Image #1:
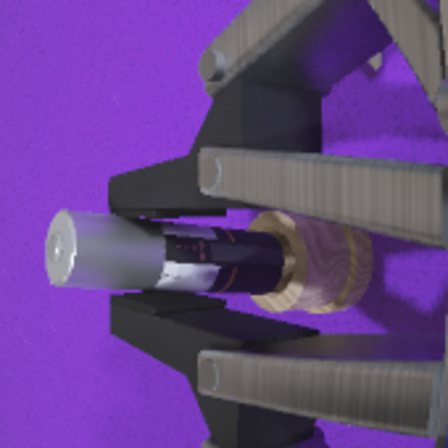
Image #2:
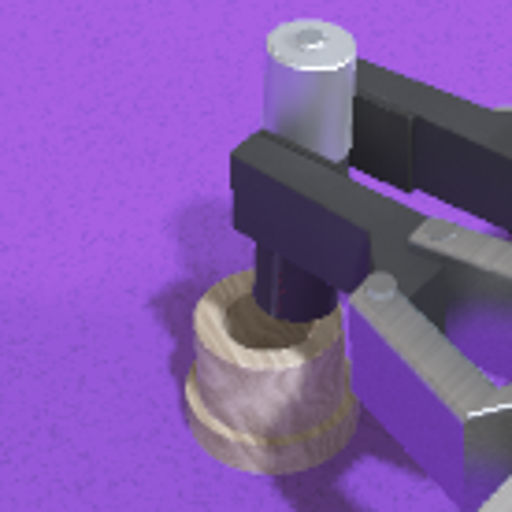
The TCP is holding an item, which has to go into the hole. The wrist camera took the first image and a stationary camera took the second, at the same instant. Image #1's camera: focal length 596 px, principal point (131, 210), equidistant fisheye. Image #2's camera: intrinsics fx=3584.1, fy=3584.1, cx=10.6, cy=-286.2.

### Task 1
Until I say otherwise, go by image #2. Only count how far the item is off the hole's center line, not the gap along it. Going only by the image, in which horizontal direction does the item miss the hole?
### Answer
Rightward

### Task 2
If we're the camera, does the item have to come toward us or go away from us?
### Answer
away from us

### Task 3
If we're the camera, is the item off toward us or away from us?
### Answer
toward us

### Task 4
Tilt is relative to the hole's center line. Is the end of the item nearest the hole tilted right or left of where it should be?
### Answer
left

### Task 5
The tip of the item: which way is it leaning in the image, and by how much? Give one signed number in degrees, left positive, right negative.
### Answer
5°

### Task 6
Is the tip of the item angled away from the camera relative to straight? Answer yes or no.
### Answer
no

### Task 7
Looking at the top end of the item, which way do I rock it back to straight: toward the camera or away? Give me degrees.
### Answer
Toward the camera, 4°
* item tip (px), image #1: (263, 263)
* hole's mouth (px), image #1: (270, 261)
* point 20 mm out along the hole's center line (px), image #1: (202, 265)
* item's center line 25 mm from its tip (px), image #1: (172, 256)
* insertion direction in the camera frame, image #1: [0.89, 0.00, 0.46]
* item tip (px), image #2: (296, 297)
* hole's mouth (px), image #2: (268, 316)
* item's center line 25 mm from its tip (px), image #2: (303, 172)
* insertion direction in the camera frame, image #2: [0.07, 0.84, 0.54]
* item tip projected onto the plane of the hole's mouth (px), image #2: (297, 329)
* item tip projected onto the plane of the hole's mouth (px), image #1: (286, 261)
